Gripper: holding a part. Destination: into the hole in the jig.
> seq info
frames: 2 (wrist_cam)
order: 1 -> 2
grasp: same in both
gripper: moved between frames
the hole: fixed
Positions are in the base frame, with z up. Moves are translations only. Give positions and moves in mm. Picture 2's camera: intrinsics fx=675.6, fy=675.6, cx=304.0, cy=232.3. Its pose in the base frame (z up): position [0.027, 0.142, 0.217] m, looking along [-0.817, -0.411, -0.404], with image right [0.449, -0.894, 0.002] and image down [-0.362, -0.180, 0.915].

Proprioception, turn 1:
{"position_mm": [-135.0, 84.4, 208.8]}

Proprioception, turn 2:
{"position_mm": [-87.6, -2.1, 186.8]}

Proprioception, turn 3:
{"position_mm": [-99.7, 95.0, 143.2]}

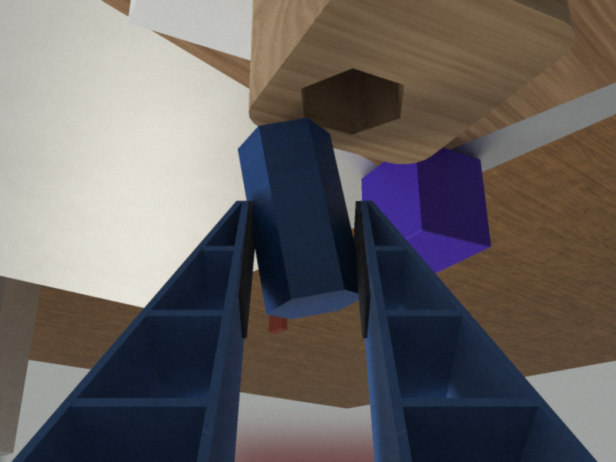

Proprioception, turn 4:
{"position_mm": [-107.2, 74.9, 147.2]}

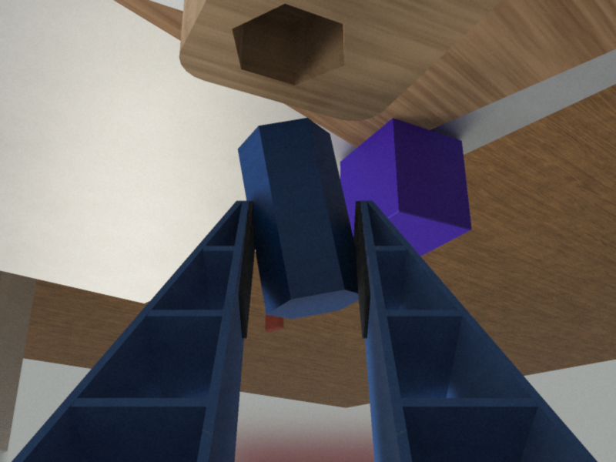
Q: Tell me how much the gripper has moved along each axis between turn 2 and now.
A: [-19.6, 77.0, -39.6]
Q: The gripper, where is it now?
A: [-107.2, 74.9, 147.2]
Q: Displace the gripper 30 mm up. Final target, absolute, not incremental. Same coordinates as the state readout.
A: [-107.2, 74.9, 177.2]
